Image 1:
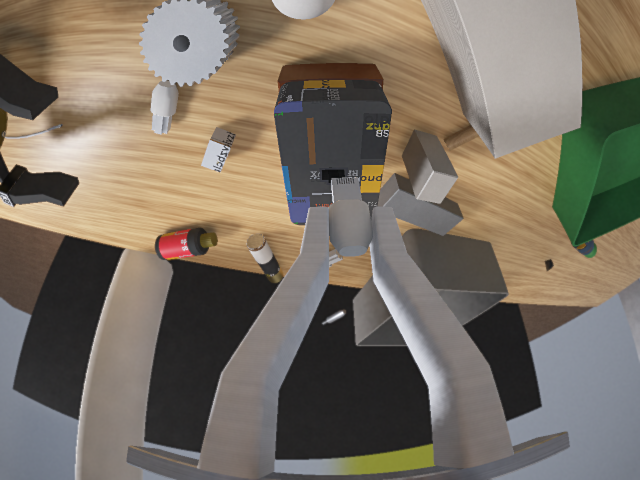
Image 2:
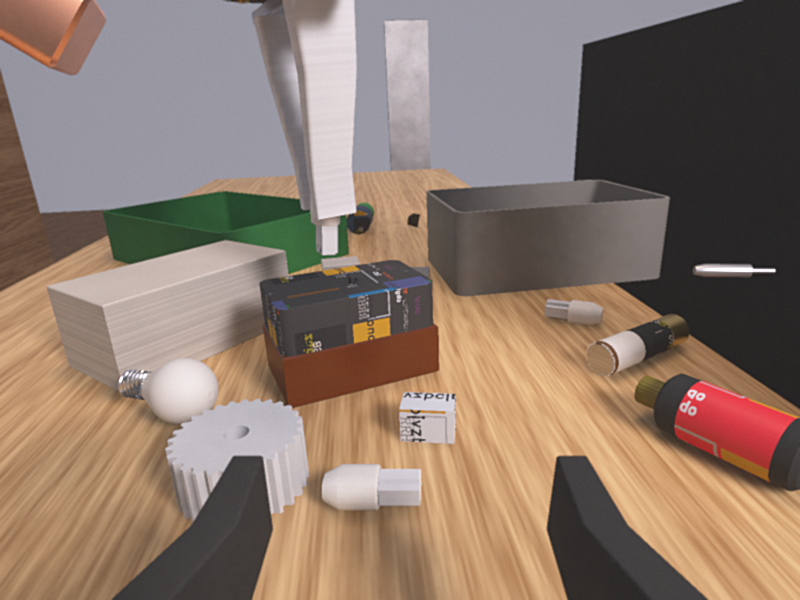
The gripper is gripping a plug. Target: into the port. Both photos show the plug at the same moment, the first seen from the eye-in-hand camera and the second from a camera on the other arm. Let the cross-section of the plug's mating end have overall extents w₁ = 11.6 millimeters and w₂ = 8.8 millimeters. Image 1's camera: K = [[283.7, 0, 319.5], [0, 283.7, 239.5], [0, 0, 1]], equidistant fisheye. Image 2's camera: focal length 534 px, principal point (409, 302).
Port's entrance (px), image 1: (333, 174)
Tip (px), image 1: (344, 182)
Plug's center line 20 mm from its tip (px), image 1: (349, 218)
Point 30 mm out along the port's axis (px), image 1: (336, 219)
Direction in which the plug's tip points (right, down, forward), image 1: [-0.04, -0.85, 0.52]
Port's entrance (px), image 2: (346, 280)
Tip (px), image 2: (325, 252)
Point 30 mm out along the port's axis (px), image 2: (341, 223)
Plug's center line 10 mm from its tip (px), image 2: (325, 233)
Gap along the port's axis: 15.2 mm
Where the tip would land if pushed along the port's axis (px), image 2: (328, 281)
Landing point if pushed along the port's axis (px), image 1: (342, 161)
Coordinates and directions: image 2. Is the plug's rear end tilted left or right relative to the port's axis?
Right
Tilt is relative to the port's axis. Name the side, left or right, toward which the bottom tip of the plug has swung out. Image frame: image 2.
left
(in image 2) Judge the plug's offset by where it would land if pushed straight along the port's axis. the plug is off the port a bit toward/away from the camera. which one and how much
away, 1.7 mm
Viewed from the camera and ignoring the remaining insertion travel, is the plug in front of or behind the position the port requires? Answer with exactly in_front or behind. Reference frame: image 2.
behind
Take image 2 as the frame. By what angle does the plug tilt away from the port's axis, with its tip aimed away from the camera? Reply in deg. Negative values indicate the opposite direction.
-3
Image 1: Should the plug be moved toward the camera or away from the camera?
away from the camera
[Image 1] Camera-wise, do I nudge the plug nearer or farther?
farther
